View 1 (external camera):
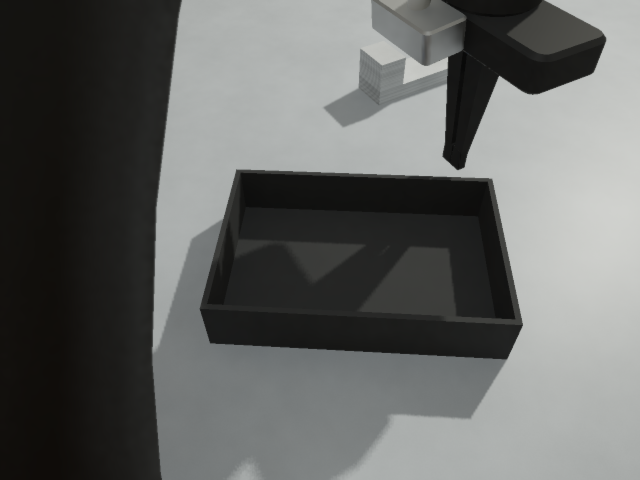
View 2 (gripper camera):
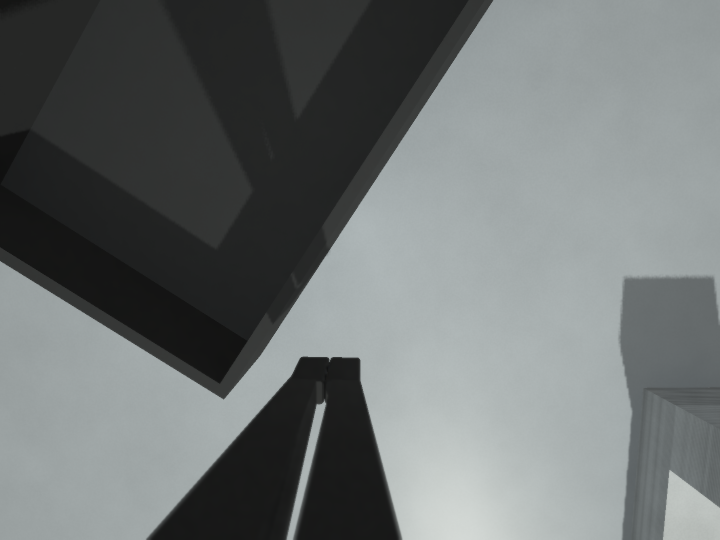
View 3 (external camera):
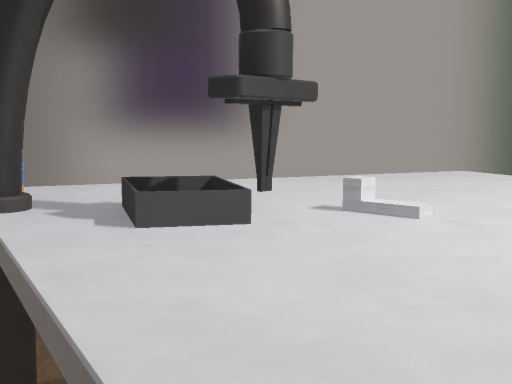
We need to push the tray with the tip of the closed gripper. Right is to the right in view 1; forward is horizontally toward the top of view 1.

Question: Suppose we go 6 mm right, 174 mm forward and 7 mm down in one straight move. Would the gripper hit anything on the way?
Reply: No
